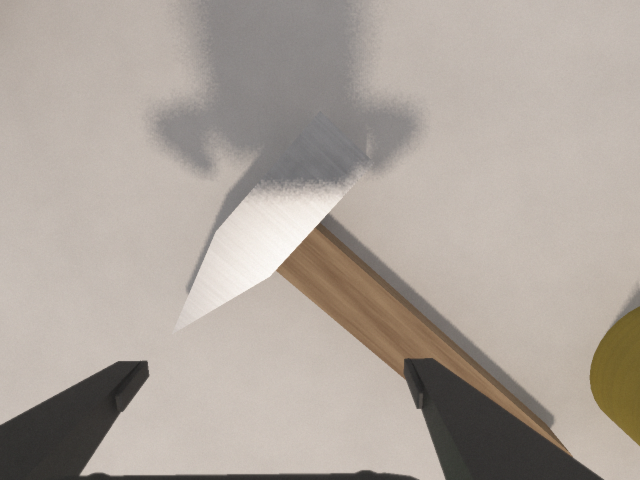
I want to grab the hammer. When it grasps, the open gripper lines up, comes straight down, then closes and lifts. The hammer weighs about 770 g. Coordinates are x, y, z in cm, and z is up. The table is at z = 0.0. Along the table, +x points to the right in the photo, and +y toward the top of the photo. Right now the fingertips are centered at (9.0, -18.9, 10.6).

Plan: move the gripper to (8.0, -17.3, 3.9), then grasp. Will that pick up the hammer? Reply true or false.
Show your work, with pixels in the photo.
Open fingertips: (190, 243) and (348, 242)
Their height above the table: 3.9 cm
Way in: clear.
Between the pads: nothing. They close 0.8 cm short of it.
Answer: false

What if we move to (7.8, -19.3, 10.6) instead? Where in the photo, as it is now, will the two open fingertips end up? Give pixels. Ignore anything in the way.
(104, 381) and (356, 378)

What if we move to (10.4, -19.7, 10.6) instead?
(205, 393) and (455, 390)

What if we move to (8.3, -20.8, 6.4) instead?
(183, 350) and (358, 348)

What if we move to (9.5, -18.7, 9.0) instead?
(190, 332) and (411, 330)

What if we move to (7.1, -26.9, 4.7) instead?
(180, 453) and (325, 452)

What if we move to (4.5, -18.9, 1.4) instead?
(137, 263) and (272, 262)

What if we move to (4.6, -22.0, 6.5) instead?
(87, 381) and (260, 379)
